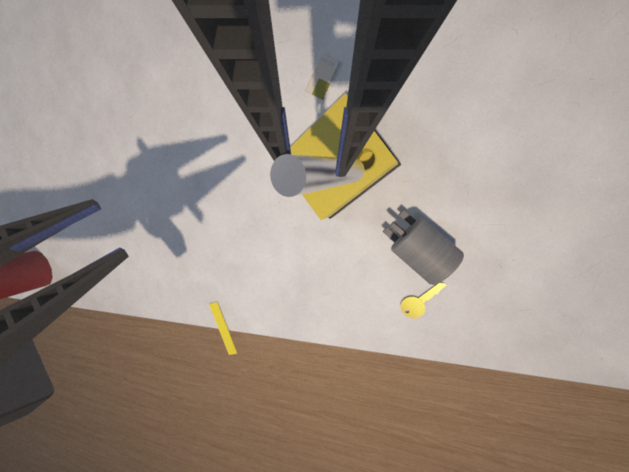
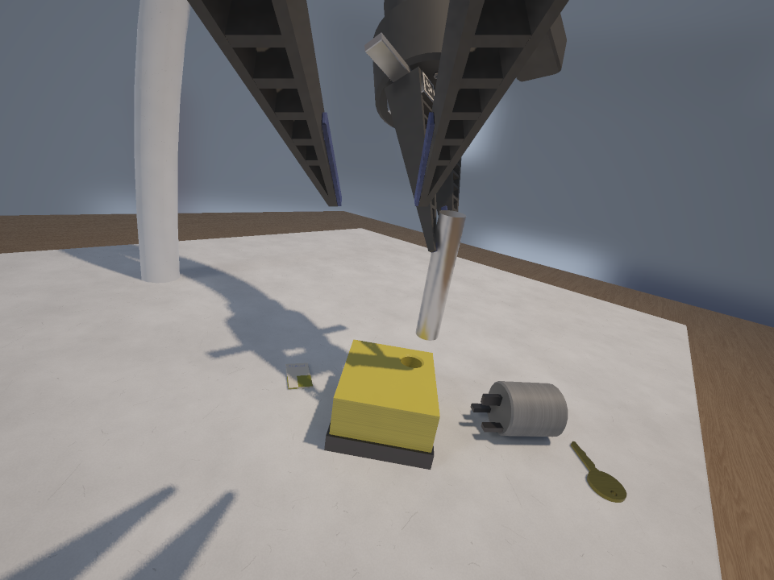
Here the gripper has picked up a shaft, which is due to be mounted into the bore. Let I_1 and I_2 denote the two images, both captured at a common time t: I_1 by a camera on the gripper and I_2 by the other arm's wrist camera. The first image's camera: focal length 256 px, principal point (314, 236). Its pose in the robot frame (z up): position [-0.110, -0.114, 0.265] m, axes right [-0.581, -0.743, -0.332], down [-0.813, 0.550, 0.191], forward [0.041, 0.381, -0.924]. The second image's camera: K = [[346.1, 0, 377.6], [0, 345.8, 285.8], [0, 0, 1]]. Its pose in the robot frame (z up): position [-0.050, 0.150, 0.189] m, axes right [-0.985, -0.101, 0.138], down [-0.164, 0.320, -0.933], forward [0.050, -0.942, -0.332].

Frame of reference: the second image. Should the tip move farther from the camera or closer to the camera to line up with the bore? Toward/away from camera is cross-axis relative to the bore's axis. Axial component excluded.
Farther
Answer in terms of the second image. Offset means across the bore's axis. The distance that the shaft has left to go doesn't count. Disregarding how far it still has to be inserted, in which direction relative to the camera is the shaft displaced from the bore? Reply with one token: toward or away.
toward
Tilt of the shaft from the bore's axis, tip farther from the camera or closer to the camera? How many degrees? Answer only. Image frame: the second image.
7 deg farther
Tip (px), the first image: (352, 170)
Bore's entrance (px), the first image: (363, 159)
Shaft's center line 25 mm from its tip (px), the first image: (341, 171)
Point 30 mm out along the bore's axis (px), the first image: (357, 155)
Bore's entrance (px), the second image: (411, 360)
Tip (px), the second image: (426, 333)
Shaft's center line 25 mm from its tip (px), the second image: (433, 305)
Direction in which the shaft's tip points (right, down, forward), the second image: [-0.12, 0.89, 0.44]
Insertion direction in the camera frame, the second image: [-0.14, 0.93, 0.33]
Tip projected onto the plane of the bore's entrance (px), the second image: (419, 368)
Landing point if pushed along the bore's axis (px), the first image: (359, 172)
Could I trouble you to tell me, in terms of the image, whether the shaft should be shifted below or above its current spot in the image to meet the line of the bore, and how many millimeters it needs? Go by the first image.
Above, 11 mm
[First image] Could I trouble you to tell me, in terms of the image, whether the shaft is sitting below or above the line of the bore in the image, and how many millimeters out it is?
Below, 11 mm
